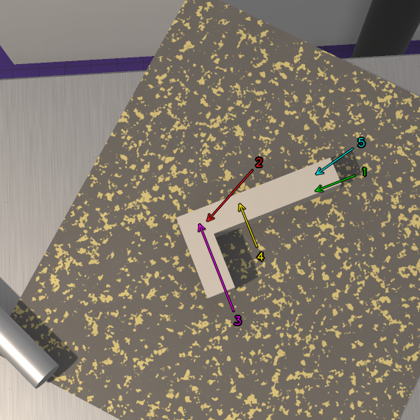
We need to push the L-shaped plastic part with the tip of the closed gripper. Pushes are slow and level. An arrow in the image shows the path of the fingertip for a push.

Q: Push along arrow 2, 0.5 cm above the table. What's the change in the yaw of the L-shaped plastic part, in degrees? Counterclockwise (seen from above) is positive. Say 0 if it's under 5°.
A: 10
